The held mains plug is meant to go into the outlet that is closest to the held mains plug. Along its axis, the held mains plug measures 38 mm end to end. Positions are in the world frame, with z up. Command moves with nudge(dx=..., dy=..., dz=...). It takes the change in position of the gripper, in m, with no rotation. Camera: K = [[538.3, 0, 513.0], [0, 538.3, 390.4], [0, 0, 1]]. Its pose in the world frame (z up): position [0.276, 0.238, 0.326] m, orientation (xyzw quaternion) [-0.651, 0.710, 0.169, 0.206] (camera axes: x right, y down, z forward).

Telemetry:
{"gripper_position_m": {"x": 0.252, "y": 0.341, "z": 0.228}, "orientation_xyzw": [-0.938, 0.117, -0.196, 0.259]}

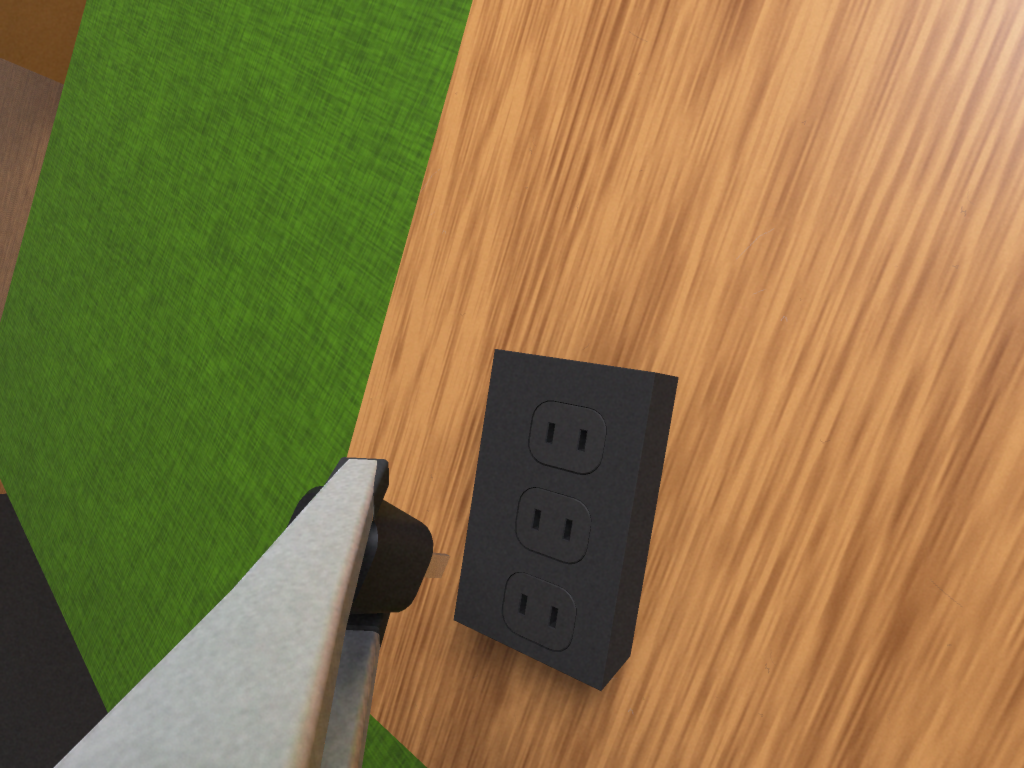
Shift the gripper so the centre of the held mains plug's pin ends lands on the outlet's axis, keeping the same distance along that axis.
nudge(dx=-0.001, dy=-0.010, dz=0.000)

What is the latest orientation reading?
[-0.938, 0.117, -0.196, 0.259]
